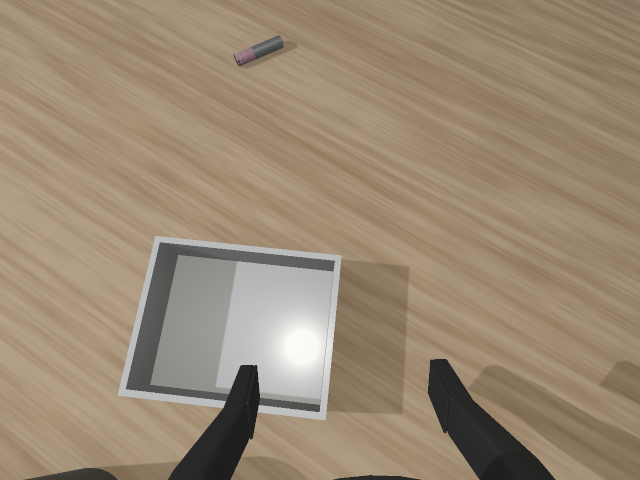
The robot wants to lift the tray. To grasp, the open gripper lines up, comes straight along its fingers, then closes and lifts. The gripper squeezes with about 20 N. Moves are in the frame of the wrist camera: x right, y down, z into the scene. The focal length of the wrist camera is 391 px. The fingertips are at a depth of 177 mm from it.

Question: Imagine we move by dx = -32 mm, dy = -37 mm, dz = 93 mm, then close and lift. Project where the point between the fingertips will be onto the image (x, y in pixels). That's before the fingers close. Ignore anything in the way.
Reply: (289, 277)

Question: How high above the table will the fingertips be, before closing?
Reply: 23 mm

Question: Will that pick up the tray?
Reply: Yes.

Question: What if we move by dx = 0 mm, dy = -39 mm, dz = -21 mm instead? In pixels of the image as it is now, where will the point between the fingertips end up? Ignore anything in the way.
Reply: (347, 299)

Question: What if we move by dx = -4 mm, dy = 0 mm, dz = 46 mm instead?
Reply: (331, 350)
